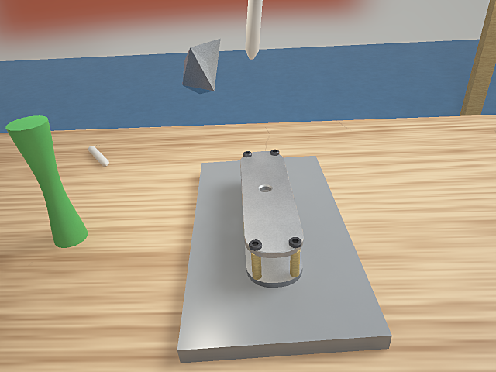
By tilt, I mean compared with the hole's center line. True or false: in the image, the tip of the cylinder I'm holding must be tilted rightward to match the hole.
True
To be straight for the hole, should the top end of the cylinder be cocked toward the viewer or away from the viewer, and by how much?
Toward the viewer, 21°
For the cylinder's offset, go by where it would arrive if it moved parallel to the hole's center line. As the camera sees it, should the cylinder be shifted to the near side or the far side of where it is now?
the far side
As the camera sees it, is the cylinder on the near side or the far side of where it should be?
the near side
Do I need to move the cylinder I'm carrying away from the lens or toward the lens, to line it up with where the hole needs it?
I need to move it away from the lens.
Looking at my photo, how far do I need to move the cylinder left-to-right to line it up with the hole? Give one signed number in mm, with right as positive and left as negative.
+5.1 mm
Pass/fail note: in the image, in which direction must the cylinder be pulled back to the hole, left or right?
Right
